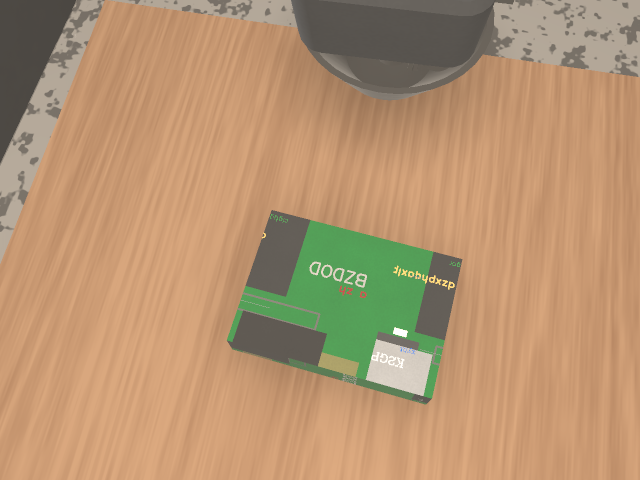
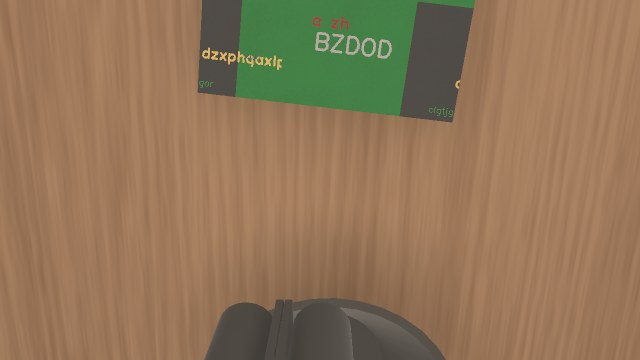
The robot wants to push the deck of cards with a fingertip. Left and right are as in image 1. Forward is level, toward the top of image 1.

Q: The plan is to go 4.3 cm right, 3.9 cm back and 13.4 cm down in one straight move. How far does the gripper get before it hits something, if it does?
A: About 11.8 cm
